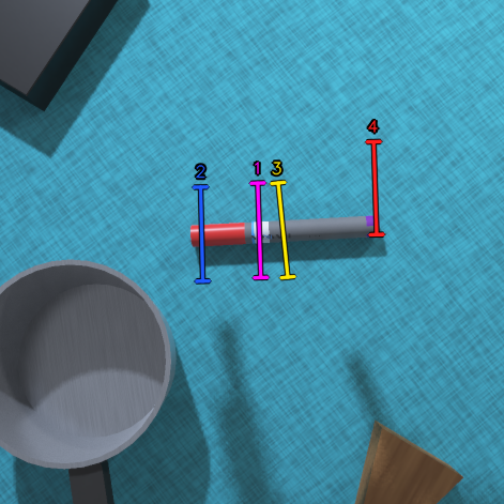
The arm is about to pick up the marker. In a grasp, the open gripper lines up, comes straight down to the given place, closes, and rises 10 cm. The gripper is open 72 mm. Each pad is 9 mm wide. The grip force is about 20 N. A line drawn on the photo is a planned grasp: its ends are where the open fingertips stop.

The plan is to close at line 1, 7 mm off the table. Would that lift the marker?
Yes.
